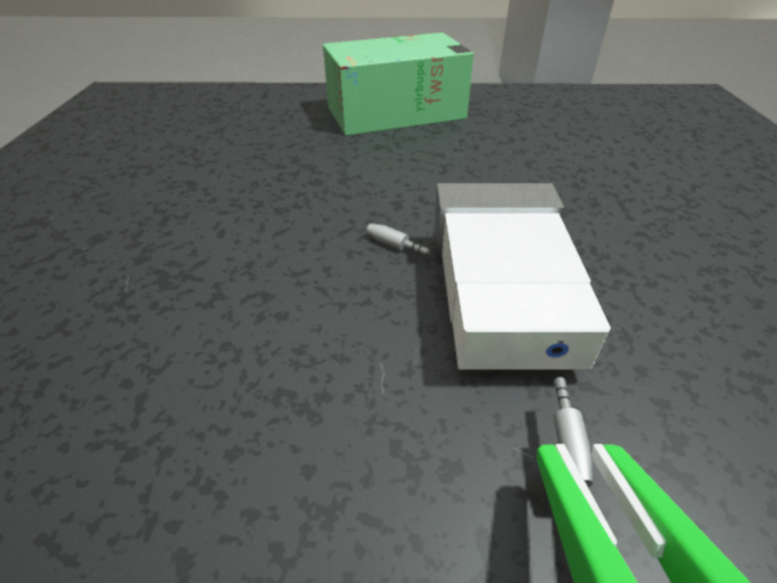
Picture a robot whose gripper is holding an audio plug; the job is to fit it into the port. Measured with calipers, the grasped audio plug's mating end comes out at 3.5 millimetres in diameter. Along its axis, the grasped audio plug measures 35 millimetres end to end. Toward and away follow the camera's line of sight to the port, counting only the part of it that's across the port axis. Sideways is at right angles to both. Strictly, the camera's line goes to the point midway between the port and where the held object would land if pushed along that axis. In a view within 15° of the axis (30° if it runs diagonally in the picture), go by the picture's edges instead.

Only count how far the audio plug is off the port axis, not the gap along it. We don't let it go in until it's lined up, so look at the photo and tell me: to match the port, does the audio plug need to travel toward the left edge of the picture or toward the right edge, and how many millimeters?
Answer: Toward the right edge, 2.4 mm

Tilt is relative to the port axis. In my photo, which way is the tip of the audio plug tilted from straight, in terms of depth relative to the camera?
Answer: Away from the camera

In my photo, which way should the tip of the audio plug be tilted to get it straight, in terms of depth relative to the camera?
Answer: Toward the camera

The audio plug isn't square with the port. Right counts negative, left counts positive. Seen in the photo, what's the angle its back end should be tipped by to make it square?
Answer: -4°

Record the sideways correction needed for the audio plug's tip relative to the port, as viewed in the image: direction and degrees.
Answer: Left, 4°

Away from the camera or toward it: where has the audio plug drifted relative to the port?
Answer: Away from it

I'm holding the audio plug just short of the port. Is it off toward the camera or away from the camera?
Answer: It's off away from the camera.

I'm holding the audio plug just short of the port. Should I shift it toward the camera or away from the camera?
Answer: I should shift it toward the camera.
